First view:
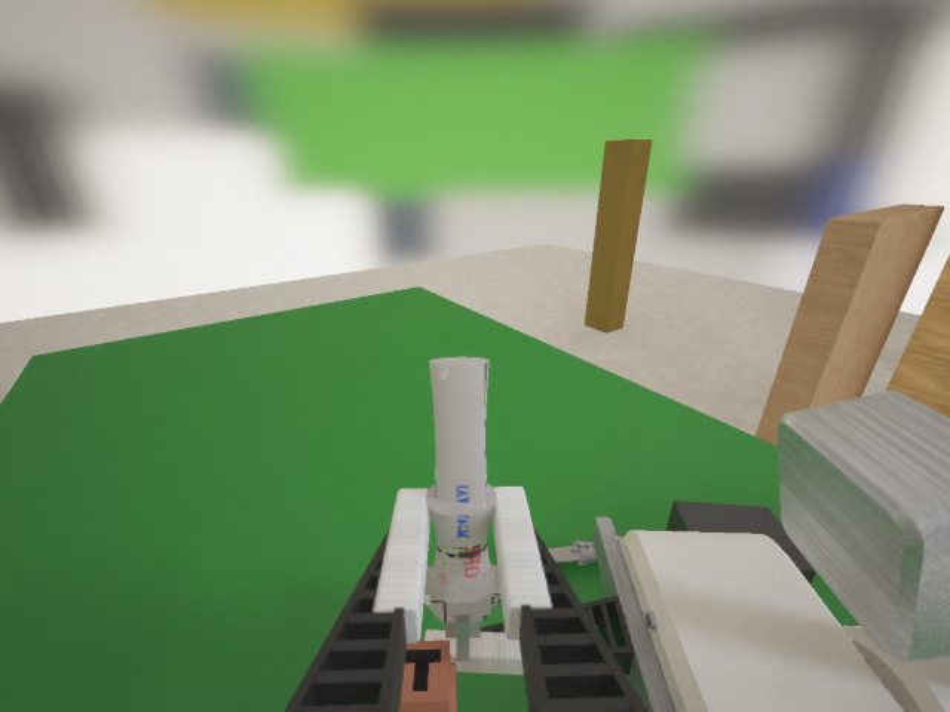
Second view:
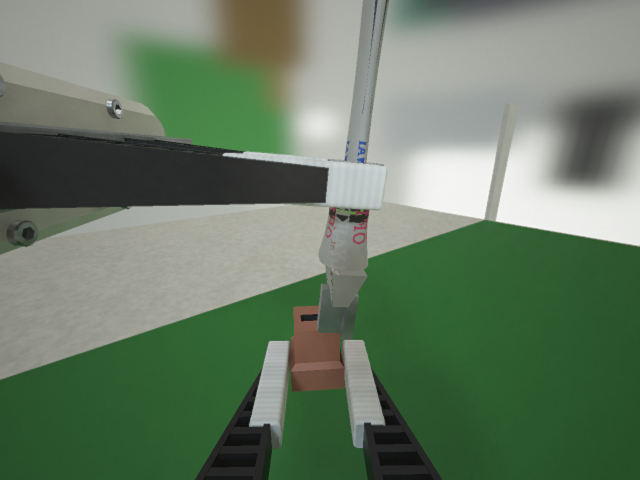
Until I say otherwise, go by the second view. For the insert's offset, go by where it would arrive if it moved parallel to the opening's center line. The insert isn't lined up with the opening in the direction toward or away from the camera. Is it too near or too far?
Too near

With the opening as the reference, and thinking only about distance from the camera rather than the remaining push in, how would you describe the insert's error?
Closer to the camera than the target

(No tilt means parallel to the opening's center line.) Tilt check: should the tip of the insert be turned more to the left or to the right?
right

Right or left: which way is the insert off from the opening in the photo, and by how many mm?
Right, 6 mm
